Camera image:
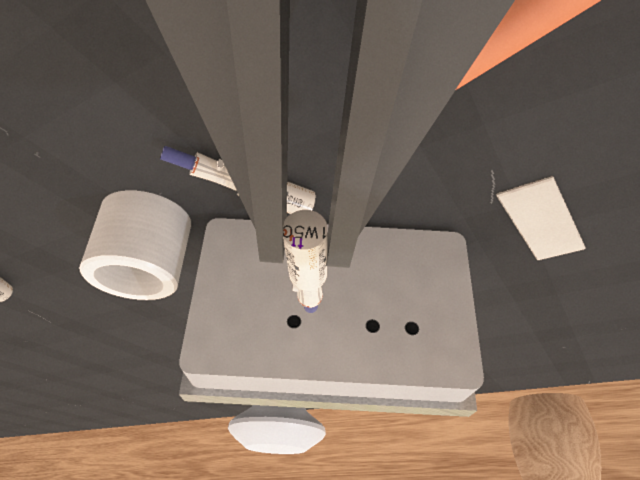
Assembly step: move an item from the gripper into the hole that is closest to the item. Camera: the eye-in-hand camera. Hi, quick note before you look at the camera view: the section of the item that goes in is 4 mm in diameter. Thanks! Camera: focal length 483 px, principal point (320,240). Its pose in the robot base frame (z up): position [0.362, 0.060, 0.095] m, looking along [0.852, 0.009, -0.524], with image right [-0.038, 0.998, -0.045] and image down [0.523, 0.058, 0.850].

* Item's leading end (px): (310,306)
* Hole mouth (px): (294,321)
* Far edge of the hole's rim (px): (294,314)
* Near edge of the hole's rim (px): (293,328)
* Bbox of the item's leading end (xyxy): [303, 299, 317, 313]
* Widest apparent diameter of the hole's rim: 15 px
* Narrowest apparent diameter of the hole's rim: 14 px
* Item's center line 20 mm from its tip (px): (308,279)
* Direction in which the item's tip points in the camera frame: [0.01, 0.46, 0.89]
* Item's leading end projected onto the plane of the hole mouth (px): (310,322)
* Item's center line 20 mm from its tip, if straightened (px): (312,274)

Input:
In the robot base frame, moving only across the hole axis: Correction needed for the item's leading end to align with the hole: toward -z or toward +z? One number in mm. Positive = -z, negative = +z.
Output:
0.0

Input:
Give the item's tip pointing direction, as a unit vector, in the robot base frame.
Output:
[1.00, 0.04, -0.08]

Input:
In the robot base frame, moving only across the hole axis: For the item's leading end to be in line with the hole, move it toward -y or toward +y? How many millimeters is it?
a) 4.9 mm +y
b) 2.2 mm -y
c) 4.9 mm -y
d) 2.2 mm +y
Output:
c

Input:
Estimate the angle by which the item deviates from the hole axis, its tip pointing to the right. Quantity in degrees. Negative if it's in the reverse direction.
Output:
3

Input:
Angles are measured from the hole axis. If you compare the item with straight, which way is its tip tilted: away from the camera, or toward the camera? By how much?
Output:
Away from the camera, 4 degrees

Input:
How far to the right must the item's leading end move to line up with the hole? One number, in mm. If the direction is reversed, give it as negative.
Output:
-4.9

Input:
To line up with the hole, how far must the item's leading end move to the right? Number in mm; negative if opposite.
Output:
-4.9

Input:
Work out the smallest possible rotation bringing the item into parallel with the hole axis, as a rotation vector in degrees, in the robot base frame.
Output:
[0, -5, -3]
